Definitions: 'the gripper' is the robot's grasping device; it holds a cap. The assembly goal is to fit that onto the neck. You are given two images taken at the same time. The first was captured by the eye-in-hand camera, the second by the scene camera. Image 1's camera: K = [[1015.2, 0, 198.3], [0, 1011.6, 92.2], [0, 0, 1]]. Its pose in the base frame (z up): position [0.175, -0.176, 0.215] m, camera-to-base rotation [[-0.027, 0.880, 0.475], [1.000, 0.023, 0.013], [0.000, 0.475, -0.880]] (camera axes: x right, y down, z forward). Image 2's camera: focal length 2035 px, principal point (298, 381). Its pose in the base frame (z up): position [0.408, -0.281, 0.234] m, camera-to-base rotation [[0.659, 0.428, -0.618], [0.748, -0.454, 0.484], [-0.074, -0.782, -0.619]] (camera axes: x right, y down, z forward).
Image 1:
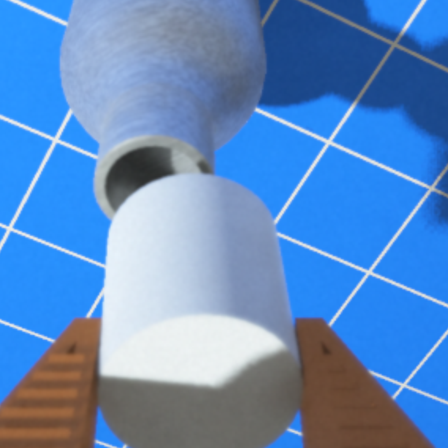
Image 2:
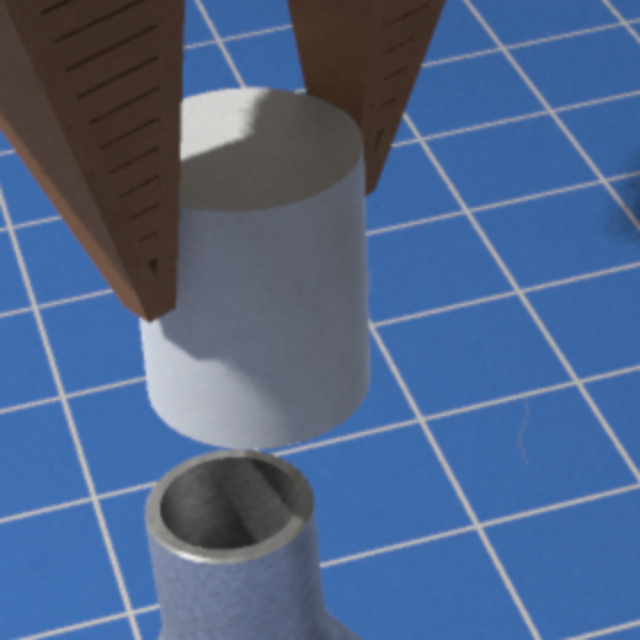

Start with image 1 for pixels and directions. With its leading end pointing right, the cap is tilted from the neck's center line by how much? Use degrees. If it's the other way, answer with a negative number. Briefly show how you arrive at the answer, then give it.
Leading end at (192, 243)
30 mm back along its center line: (200, 393)
If it were straight, that would be at (191, 393)
The difference has a component of 9.1 px right
At about 8.28 px/mm, that's 9.1 / 8.28 = 1.1 mm
Its rear end leans asin(1.1 / 30) = 2° that way, so its leading end points left
=> -2

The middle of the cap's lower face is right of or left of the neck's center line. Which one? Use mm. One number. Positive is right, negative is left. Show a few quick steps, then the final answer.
Leading end at (192, 243), neck at (154, 188)
Gap along the axis ≈ 14.2 mm
Pushed straight on, it lands at (193, 189)
Its miss has a component of 38.7 px right
Scale that way ≈ 6.29 px/mm
Offset = 38.7 / 6.29 = 6.2 mm
=> 6.2
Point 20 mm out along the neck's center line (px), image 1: (149, 267)
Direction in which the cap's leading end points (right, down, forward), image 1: [-0.04, -0.48, 0.88]
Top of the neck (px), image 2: (228, 502)
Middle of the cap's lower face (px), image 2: (259, 381)
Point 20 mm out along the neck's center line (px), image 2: (211, 364)
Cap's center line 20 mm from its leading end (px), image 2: (248, 230)
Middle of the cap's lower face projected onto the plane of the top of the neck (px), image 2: (269, 476)

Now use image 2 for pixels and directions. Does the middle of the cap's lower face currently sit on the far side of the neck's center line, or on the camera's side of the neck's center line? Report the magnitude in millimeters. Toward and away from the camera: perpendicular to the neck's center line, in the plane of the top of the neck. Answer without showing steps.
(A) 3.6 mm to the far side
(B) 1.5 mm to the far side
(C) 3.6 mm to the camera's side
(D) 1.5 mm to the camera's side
A

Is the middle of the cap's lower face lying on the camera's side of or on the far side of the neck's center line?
Far side
